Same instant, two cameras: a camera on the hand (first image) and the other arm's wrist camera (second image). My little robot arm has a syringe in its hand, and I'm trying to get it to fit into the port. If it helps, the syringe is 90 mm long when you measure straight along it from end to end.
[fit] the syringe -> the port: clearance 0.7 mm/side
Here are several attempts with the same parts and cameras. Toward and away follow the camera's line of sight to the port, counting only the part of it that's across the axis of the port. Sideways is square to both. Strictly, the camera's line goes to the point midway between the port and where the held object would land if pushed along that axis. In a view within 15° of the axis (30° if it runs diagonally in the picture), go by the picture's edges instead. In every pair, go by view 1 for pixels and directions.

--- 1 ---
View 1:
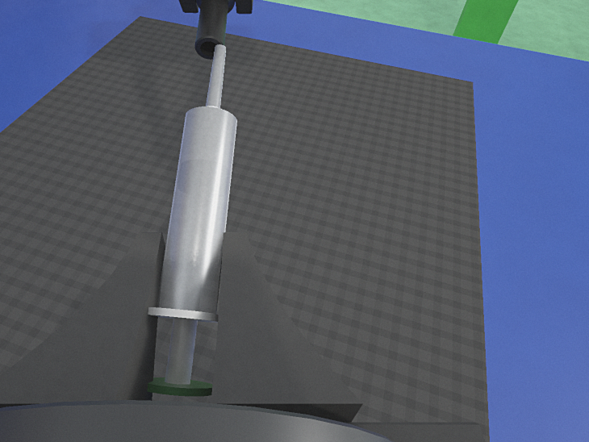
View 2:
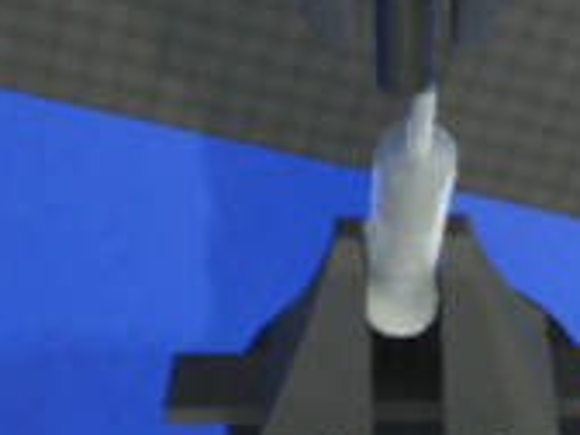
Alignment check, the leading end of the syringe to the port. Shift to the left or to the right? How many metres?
0.0032 m left
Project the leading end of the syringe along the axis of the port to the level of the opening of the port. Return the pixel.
(220, 46)
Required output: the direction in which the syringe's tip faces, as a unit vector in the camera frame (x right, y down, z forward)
[0.09, -0.94, 0.33]

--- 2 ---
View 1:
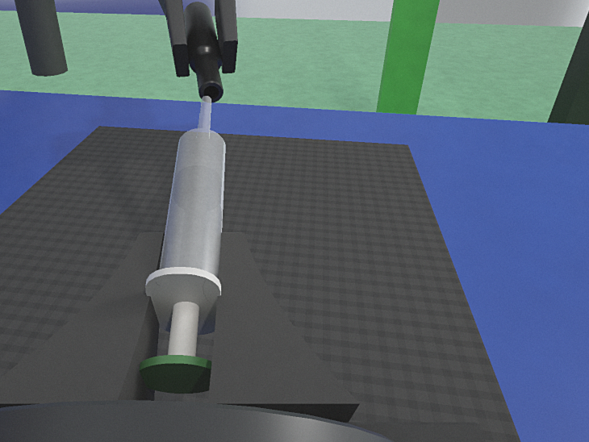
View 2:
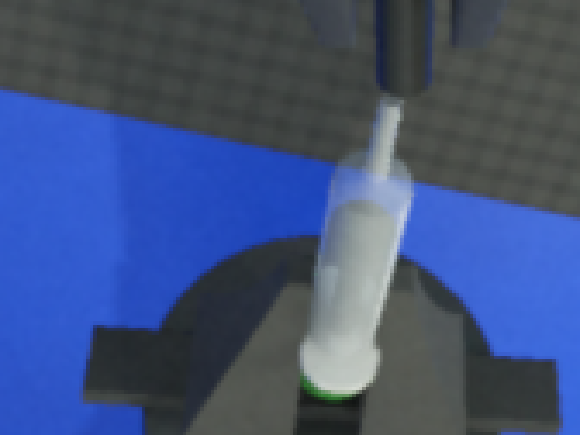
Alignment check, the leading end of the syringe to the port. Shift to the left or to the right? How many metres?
0.0019 m right
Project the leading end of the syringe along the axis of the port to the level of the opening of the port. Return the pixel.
(205, 93)
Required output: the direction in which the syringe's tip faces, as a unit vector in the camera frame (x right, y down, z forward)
[0.00, -0.73, 0.69]

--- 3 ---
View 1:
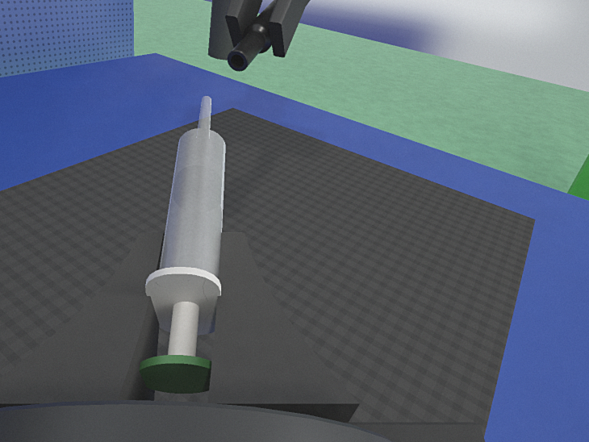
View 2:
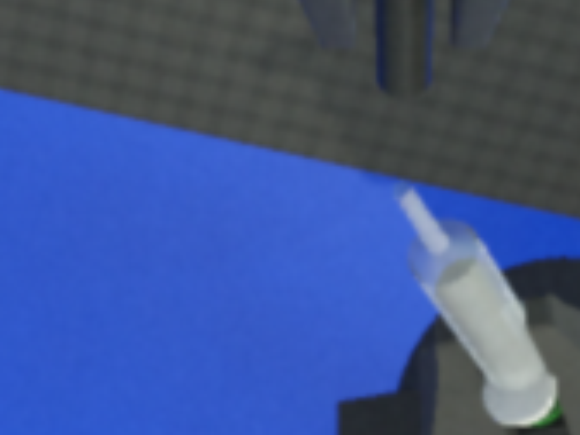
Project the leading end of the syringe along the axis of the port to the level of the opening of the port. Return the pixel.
(236, 66)
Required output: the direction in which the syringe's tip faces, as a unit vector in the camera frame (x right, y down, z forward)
[0.00, -0.73, 0.69]

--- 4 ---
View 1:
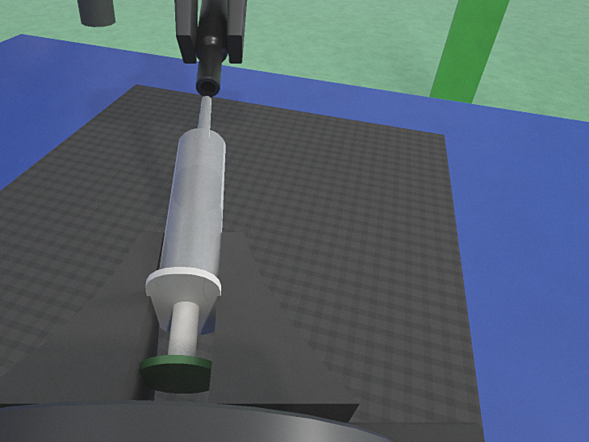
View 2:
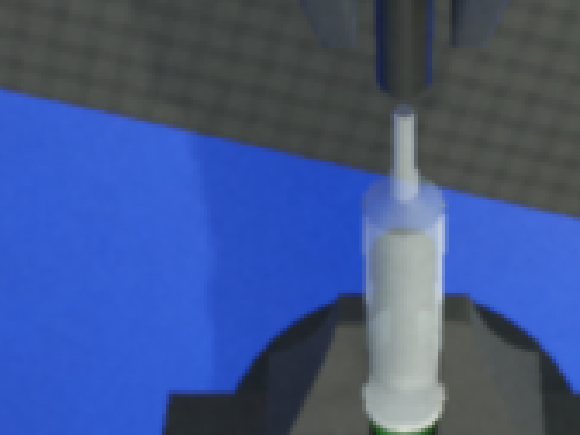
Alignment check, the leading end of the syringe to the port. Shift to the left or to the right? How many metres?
0.0000 m
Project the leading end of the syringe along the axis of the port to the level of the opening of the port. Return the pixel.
(207, 87)
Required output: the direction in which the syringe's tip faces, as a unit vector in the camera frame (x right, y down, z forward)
[0.00, -0.73, 0.69]

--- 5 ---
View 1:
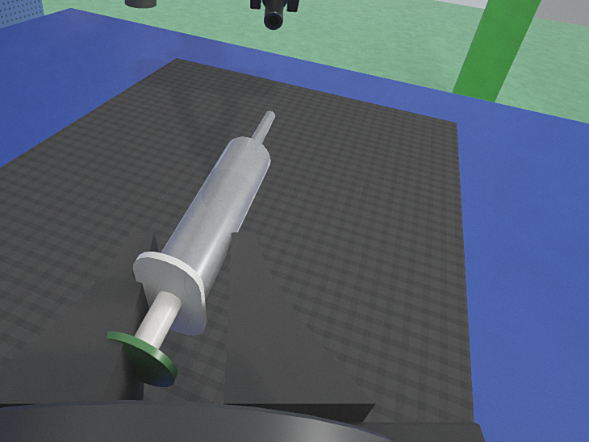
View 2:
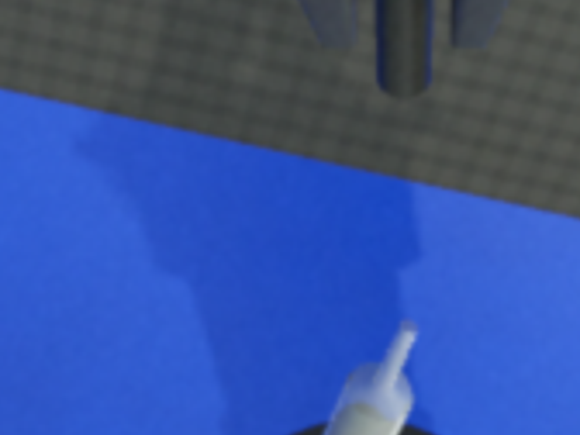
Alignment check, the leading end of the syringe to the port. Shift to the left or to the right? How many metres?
0.0010 m left
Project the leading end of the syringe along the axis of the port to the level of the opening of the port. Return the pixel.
(275, 22)
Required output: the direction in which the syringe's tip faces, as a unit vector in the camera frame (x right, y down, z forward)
[0.33, -0.64, 0.69]

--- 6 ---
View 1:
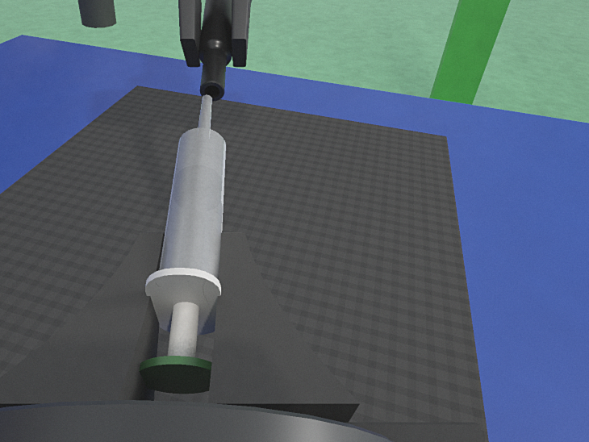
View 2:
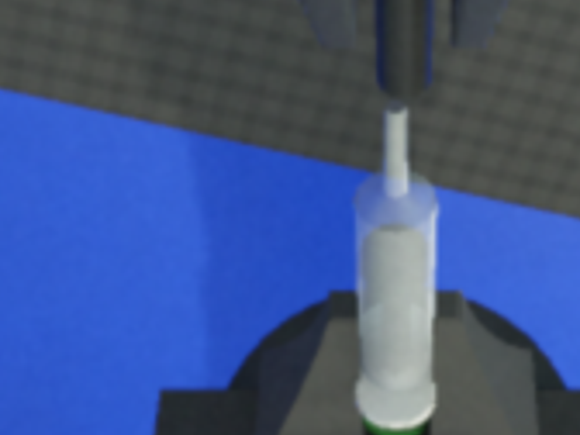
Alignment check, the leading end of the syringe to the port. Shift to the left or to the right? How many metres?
0.0015 m right
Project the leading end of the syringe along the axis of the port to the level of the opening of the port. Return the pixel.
(207, 89)
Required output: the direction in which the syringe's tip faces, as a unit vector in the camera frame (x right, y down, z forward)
[0.00, -0.73, 0.68]
